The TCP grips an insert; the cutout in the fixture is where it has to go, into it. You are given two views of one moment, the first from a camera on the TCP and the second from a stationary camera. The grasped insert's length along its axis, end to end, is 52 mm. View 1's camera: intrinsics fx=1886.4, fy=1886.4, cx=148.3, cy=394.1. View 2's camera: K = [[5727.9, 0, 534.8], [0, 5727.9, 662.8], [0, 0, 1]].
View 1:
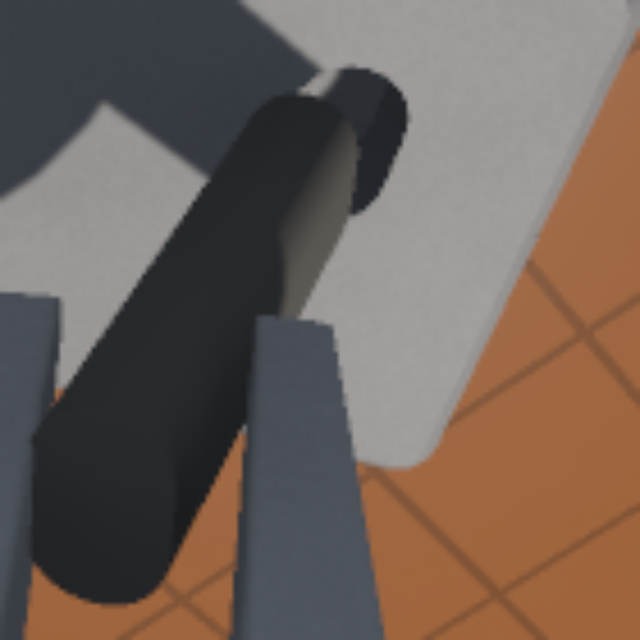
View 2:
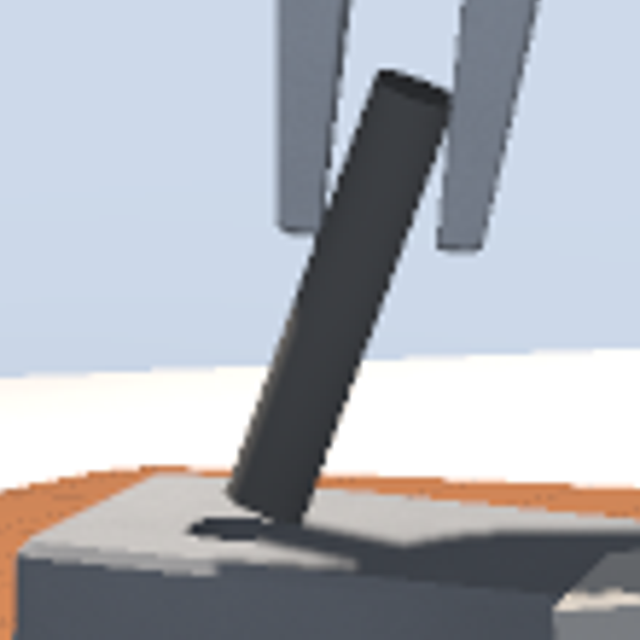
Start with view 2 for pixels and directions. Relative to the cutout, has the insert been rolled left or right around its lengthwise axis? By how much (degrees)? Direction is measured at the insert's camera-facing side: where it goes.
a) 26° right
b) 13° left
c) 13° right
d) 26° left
c
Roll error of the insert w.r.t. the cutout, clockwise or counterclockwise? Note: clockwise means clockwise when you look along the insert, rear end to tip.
Counterclockwise
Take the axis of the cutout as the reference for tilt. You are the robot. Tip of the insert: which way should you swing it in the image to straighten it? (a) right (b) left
a
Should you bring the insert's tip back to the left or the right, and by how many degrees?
The right, 17°
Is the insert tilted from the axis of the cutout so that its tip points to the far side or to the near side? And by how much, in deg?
4° to the far side
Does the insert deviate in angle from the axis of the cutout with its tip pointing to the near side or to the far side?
Far side
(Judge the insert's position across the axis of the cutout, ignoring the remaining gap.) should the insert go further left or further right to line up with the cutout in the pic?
further left
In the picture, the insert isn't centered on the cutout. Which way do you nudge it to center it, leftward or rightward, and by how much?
Leftward, 3.6 mm
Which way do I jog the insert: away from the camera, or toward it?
toward
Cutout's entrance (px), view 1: [338, 146]
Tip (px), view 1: [297, 174]
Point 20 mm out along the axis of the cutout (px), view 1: [355, 270]
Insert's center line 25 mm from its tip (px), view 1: [216, 310]
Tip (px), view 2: [266, 501]
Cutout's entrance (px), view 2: [233, 528]
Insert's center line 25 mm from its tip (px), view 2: [337, 305]
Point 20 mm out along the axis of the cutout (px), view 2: [241, 360]
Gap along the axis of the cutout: 3.3 mm
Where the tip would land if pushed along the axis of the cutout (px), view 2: [265, 528]
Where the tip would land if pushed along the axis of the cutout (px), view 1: [295, 156]
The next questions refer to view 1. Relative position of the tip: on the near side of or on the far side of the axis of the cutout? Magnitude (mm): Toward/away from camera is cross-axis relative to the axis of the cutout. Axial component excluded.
0.4 mm to the far side
